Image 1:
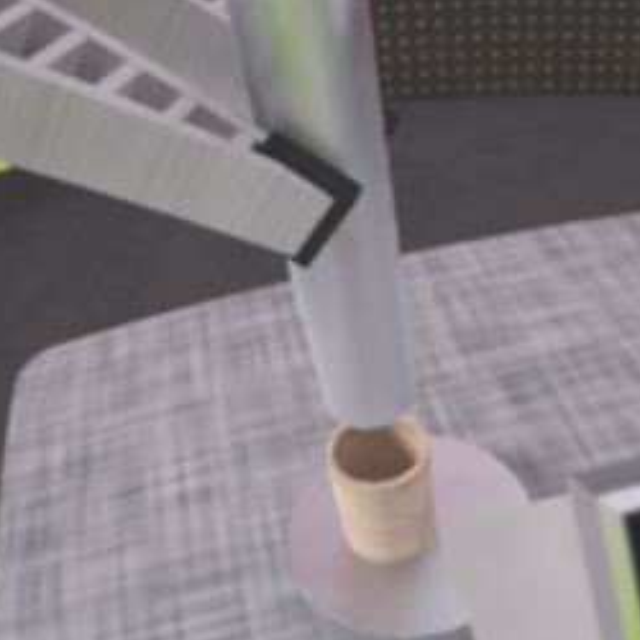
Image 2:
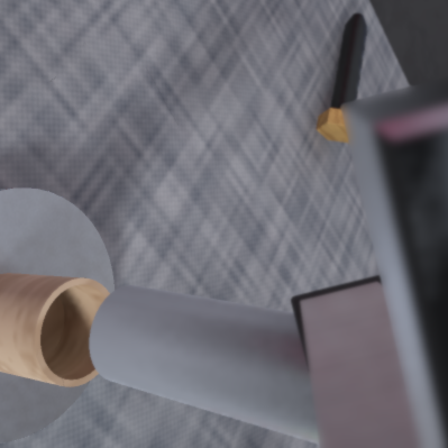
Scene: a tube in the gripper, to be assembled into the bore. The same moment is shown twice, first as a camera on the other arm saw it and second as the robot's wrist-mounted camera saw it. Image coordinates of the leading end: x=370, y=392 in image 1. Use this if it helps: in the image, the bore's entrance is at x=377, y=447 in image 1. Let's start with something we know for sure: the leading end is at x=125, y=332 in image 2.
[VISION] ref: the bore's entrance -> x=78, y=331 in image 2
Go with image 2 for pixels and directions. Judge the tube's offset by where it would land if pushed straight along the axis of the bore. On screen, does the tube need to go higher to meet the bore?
No
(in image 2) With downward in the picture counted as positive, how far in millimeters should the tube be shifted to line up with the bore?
+1.1 mm
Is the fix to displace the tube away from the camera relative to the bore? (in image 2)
Yes
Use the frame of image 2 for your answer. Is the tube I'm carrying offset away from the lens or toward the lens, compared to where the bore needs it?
It's offset toward the lens.
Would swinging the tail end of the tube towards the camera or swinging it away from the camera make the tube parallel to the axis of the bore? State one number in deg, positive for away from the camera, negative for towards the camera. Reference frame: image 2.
-2
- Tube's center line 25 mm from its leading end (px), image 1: x=352, y=303
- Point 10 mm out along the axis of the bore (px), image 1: x=372, y=416
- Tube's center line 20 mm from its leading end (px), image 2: x=198, y=349
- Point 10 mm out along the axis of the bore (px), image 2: x=108, y=335
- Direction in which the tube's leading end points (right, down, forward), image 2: [-0.79, 0.04, 0.61]
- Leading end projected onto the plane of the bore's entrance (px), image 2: x=76, y=325
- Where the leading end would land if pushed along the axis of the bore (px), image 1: x=378, y=443
